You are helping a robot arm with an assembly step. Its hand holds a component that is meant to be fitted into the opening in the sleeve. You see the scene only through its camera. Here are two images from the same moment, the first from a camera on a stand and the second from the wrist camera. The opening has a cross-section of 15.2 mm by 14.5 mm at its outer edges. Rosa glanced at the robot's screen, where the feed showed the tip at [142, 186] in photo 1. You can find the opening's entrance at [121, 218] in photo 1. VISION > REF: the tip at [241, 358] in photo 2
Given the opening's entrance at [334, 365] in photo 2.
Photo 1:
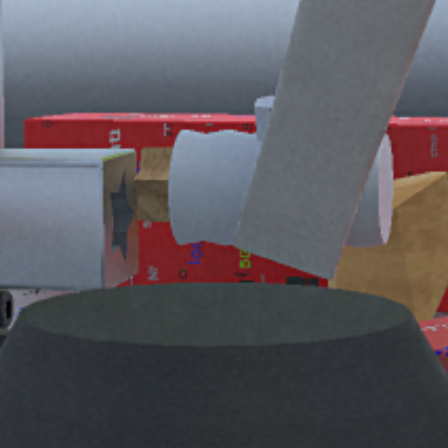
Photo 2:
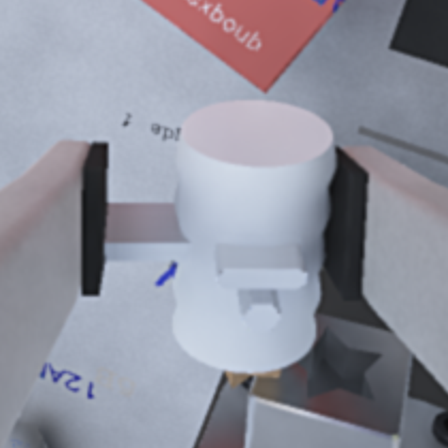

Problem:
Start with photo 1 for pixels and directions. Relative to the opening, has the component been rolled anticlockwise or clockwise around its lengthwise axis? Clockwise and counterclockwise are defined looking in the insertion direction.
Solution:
anticlockwise

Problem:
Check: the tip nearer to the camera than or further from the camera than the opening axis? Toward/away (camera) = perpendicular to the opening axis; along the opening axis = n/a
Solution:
further

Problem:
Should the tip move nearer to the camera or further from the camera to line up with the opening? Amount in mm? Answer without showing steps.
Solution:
nearer, 12.7 mm

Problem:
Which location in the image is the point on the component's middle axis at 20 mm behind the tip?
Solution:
[264, 187]

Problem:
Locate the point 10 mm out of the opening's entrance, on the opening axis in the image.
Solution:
[183, 219]

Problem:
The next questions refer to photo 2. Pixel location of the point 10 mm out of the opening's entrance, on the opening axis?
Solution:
[341, 313]

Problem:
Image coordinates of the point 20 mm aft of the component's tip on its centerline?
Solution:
[248, 251]

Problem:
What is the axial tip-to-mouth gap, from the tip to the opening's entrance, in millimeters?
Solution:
0.2 mm

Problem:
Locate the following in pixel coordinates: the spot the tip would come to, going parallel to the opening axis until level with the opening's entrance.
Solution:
[241, 359]

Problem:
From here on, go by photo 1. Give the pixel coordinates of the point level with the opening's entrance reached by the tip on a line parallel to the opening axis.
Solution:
[141, 186]
